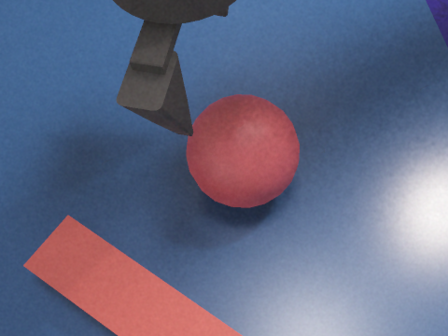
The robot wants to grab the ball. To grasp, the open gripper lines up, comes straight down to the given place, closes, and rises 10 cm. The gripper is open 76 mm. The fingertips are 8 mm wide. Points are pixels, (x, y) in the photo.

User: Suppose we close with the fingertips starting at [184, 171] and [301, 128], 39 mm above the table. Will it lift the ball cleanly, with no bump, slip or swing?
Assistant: Yes
